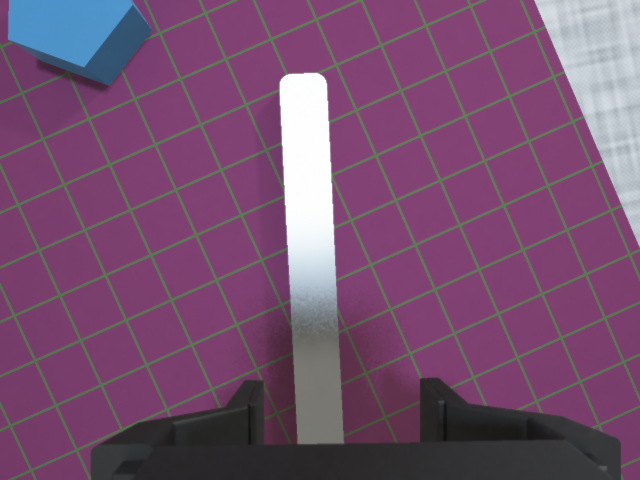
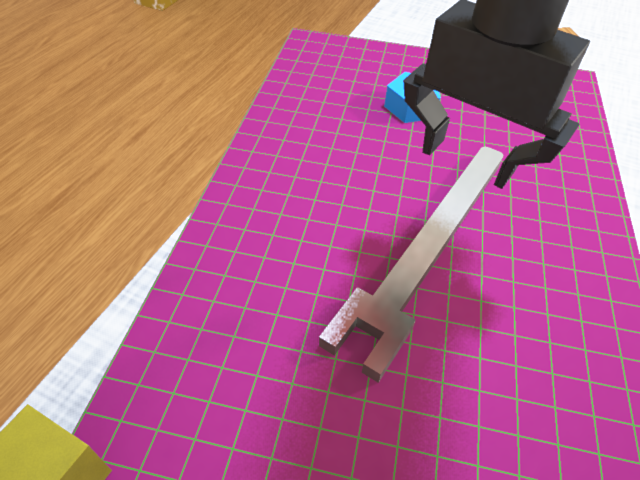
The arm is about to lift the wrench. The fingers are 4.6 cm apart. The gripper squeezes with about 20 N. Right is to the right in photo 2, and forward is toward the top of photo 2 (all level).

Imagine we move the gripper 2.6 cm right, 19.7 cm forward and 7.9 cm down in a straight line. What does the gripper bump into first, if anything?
The pentagonal block
